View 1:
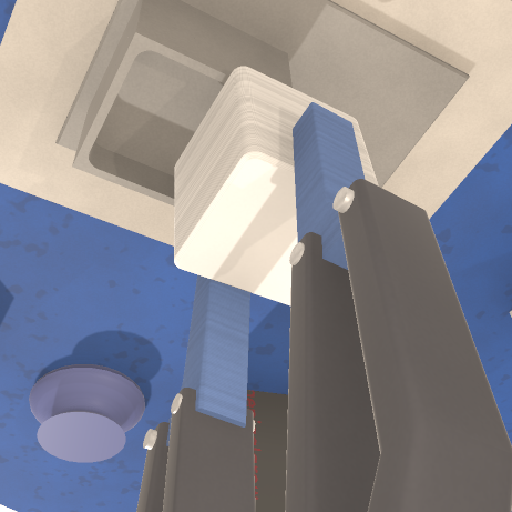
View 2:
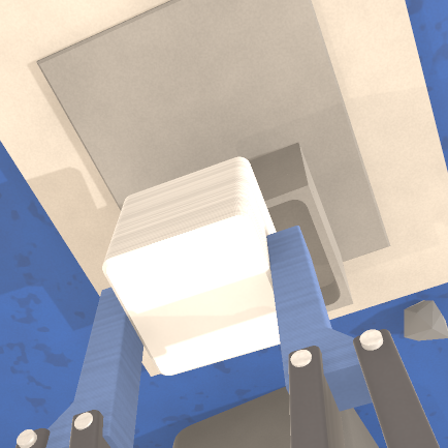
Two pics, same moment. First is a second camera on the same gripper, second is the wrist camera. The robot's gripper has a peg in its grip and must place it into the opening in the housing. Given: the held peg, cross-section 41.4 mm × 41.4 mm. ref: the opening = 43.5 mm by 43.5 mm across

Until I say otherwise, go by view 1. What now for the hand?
Tilt the peg's back end 2.8° left, pivoting on its leading end. Shift the peg 24.6 mm left and 0.7 mm towards the camera. Then guide it straight in.
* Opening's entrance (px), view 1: [181, 137]
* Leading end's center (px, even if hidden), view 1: [265, 144]
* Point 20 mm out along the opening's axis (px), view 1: [178, 177]
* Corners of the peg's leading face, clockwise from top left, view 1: [239, 65], [356, 120], [287, 212], [176, 168]
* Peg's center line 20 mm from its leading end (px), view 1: [271, 187]
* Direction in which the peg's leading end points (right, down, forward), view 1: [-0.11, -0.65, 0.75]
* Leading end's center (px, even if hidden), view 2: [207, 231]
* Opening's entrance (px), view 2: [262, 271]
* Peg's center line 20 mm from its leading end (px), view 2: [204, 263]
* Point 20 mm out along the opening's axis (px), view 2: [265, 307]
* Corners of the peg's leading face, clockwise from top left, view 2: [125, 199], [243, 156], [284, 263], [175, 297]
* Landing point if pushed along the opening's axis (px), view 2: [207, 228]
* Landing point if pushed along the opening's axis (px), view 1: [265, 140]
